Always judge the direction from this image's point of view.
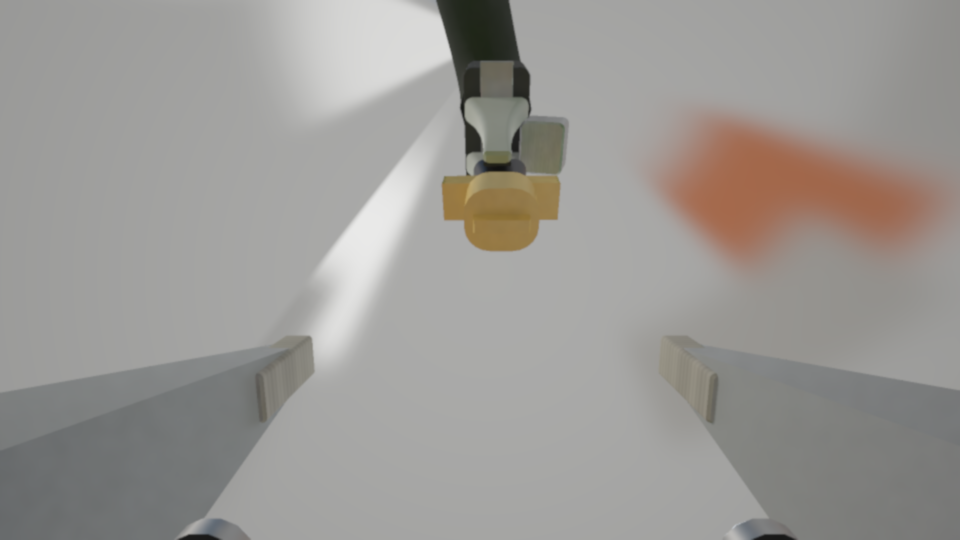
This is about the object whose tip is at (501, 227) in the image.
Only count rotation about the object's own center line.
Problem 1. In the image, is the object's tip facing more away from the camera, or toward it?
toward

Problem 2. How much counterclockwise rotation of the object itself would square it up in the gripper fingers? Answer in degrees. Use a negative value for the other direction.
-0.2
